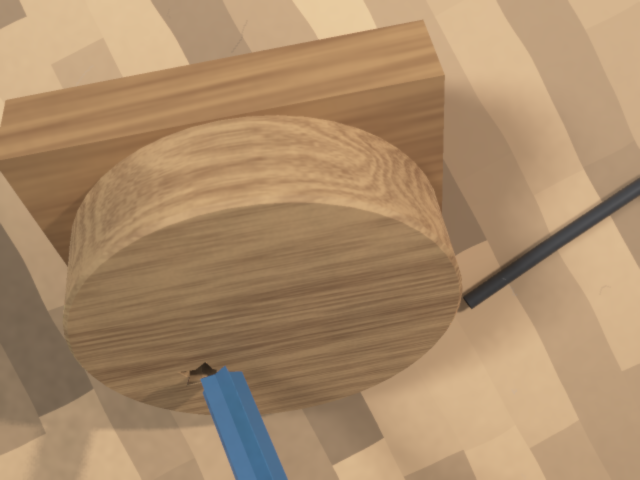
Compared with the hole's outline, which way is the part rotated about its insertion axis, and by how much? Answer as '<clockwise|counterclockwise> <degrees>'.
clockwise 10

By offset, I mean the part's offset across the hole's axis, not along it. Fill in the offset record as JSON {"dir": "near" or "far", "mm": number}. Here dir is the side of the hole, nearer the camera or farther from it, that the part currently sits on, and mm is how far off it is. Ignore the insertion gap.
{"dir": "near", "mm": 4.4}

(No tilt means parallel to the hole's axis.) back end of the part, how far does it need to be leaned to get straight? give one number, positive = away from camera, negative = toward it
+3°

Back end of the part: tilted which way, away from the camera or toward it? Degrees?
Toward the camera, 3°

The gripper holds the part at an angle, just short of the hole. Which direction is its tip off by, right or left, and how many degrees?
Left, 16 degrees

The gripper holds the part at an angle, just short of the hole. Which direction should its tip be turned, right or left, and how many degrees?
Right, 16 degrees

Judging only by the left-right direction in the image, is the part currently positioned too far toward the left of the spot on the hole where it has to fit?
No

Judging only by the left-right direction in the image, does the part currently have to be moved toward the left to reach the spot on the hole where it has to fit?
Yes

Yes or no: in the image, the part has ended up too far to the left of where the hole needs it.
No
